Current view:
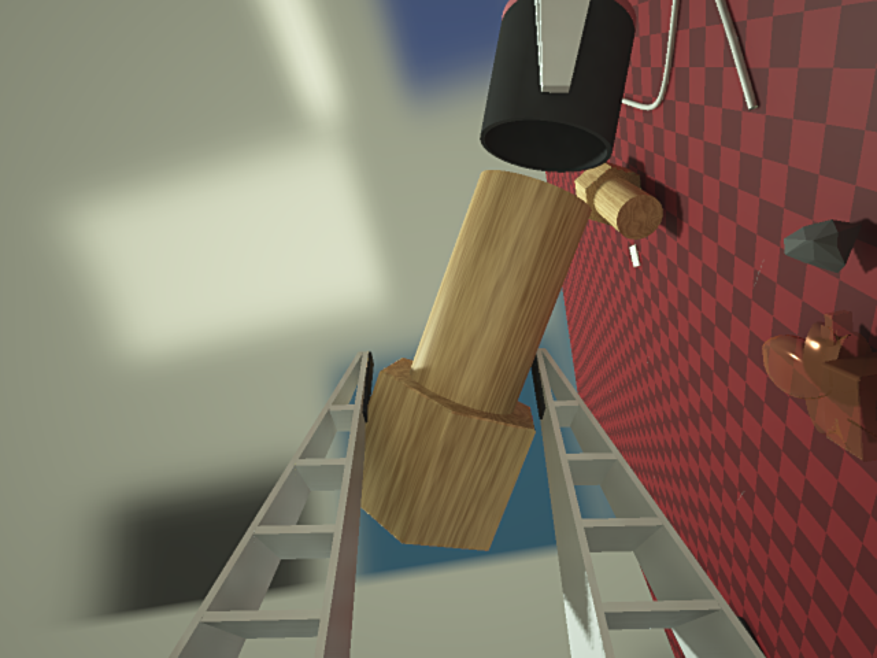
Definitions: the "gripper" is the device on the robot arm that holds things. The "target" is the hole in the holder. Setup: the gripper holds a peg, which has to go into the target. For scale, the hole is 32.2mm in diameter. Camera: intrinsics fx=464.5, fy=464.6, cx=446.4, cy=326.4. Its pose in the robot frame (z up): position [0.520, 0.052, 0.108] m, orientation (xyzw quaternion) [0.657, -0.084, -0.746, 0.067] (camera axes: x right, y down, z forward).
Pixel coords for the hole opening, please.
(544, 148)
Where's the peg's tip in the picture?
(535, 193)
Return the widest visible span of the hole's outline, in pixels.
123 px
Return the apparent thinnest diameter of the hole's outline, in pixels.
49 px
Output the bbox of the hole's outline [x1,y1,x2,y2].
[484, 120, 606, 170]
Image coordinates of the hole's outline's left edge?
(484, 140)
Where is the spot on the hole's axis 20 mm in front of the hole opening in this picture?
(530, 222)
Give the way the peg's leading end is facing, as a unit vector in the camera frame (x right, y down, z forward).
[0.34, -0.93, -0.11]
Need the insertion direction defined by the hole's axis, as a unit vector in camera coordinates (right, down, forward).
[0.18, -0.98, -0.01]
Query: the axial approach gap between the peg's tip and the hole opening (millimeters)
11.3 mm
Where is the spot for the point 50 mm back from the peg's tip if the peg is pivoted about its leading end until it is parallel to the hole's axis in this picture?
(501, 373)
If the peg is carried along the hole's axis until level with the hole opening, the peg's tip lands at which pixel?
(542, 152)
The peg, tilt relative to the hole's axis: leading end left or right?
right
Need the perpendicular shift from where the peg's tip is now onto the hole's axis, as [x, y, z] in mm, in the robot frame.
[3.2, 0.0, -0.1]
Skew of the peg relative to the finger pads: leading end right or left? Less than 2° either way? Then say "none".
right
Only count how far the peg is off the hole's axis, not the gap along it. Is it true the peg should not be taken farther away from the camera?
Yes
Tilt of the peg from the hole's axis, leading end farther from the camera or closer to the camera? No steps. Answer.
closer
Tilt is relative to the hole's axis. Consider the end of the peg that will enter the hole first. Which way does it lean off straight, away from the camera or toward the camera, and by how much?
Toward the camera, 4.1°
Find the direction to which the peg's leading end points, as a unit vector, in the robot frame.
[0.07, 0.84, -0.54]
